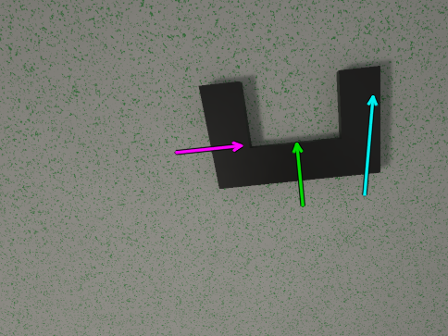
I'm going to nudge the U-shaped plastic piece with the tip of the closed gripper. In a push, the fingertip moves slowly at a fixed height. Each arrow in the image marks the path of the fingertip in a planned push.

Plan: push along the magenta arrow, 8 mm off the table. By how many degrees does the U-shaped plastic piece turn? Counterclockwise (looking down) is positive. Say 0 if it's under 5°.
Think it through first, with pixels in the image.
The push goes from [176, 152] to [241, 145].
In the image, it goes mostly right.
The center of mass is at [295, 140].
The push's line passes through the center of mass.
Pushing right, through the center of mass, slides it with almost no turn.
Answer: 0
